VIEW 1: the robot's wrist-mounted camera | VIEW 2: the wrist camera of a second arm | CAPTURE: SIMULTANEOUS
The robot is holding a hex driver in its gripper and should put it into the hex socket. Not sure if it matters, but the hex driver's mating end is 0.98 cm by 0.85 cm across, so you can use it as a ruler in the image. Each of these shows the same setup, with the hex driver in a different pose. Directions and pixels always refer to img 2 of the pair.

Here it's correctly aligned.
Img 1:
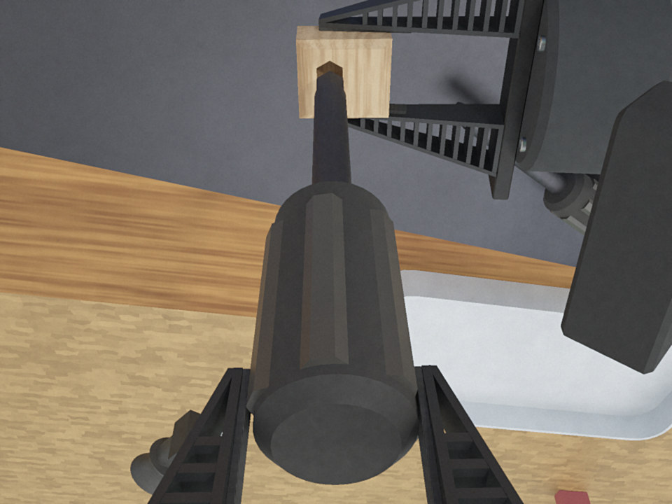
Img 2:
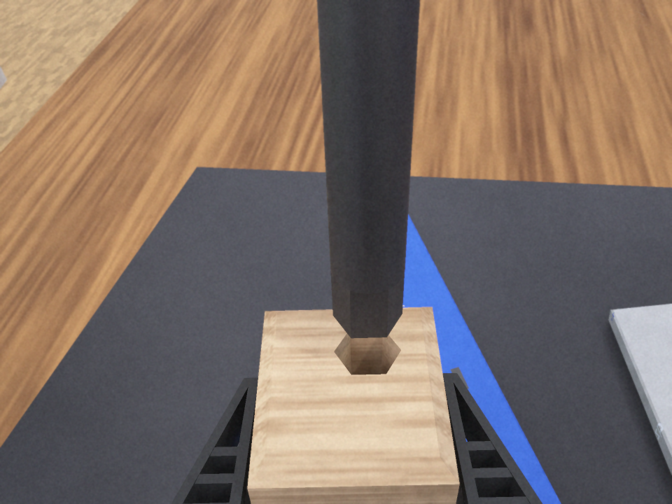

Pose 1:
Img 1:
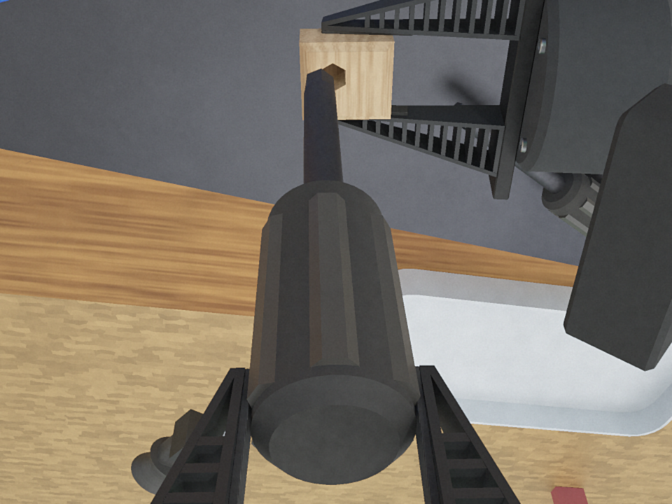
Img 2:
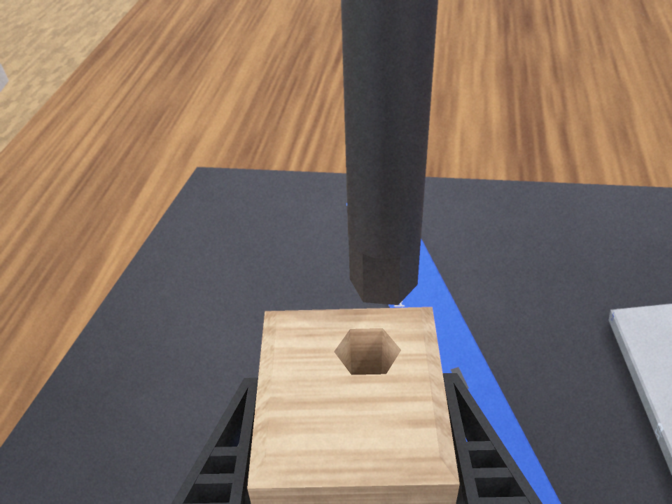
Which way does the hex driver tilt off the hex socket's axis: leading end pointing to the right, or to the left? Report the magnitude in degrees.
0 degrees

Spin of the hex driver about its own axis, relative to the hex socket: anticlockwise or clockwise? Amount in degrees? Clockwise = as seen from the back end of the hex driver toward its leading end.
9 degrees clockwise

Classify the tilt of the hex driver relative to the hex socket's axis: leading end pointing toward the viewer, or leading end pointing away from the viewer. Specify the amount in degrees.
1 degree away
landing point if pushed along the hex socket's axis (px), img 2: (382, 327)

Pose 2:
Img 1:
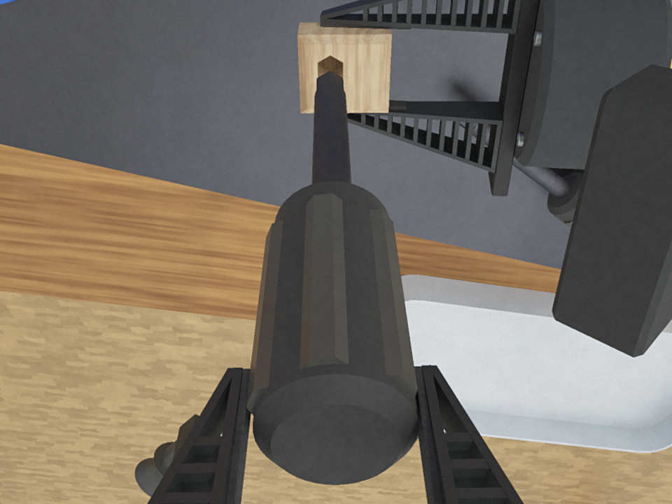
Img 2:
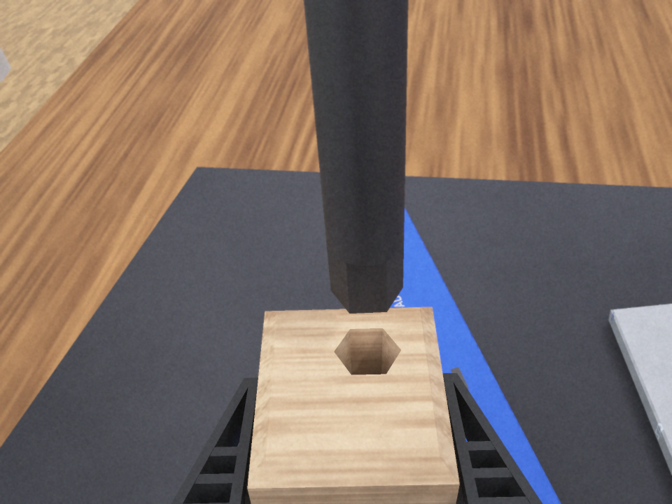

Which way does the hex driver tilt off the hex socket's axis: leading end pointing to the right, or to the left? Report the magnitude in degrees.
2 degrees right

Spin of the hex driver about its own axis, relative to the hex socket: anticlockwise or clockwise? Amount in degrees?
0 degrees

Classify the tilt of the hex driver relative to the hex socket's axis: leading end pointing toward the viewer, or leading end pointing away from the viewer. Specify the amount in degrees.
1 degree away
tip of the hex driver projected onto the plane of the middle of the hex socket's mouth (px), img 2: (367, 351)
